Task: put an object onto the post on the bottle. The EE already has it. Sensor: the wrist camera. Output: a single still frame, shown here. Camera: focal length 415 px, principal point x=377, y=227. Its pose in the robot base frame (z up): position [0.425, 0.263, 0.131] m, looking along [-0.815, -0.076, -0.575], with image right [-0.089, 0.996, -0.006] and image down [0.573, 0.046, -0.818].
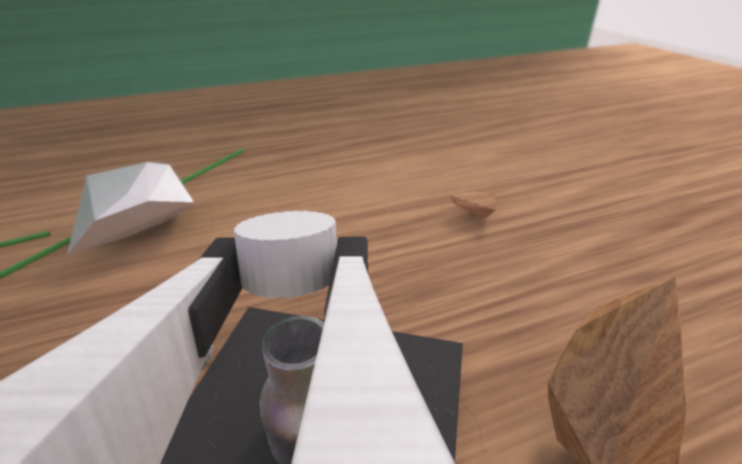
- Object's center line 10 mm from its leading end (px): x=287, y=240
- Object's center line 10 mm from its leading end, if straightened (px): x=285, y=246
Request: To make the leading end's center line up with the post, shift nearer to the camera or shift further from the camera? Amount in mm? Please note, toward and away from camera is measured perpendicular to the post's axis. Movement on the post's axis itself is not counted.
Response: Nearer, 10.6 mm
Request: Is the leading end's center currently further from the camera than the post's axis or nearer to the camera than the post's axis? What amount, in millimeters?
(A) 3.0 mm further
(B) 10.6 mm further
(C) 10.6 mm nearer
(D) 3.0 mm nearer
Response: B
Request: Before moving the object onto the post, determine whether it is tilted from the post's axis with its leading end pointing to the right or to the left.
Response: Left
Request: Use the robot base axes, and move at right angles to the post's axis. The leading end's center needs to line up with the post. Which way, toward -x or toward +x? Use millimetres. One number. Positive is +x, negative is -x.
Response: 10.4
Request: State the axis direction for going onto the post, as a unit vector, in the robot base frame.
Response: [0.00, 0.00, -1.00]
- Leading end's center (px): x=291, y=276
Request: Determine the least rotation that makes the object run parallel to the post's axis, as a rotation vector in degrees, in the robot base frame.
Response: [-3, 18, 0]
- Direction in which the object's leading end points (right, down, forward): [0.03, 0.95, 0.30]
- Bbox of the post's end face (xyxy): [261, 314, 330, 369]
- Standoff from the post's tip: 12.5 mm
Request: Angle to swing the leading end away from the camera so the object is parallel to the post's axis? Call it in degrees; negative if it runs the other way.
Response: 18
